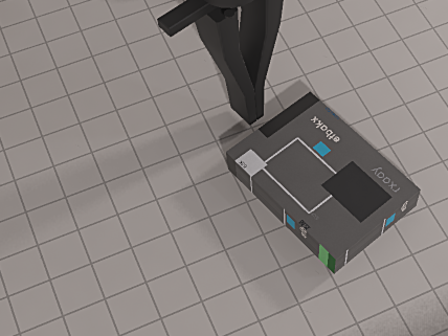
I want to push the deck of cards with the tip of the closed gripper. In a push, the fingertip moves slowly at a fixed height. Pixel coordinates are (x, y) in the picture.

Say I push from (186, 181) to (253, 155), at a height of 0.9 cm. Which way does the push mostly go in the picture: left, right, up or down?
right

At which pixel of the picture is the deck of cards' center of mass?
(321, 179)

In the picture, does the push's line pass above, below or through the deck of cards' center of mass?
Above it

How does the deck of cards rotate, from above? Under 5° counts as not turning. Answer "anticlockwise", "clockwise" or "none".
clockwise
